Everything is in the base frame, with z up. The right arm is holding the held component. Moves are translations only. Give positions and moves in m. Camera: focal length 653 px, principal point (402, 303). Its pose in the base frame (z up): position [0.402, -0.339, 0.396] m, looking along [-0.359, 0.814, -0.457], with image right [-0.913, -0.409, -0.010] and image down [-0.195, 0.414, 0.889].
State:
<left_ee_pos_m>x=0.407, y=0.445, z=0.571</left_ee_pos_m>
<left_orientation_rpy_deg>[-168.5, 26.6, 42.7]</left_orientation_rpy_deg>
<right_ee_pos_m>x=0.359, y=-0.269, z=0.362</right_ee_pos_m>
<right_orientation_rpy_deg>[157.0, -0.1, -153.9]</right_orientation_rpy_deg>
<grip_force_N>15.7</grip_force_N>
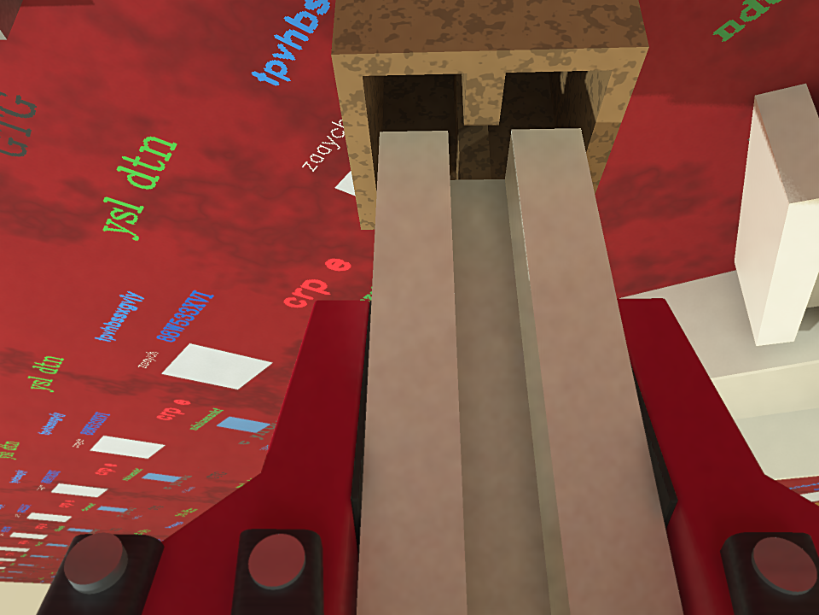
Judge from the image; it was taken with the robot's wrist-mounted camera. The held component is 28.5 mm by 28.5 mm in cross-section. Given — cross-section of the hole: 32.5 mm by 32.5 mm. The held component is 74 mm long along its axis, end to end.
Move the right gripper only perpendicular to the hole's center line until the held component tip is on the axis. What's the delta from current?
x=0.003, y=-0.007, z=0.000
